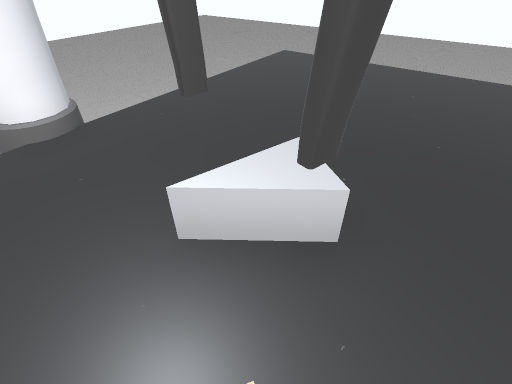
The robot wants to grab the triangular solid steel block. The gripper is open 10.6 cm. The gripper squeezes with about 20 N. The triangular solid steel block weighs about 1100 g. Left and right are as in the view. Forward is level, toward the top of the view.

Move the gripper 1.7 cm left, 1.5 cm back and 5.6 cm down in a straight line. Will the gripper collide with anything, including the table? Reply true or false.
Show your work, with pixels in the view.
Path of the gripper's tip: (243, 118) to (218, 206)
Height above the table: 7.3 cm to 1.7 cm
Nothing is in the way.
Answer: false
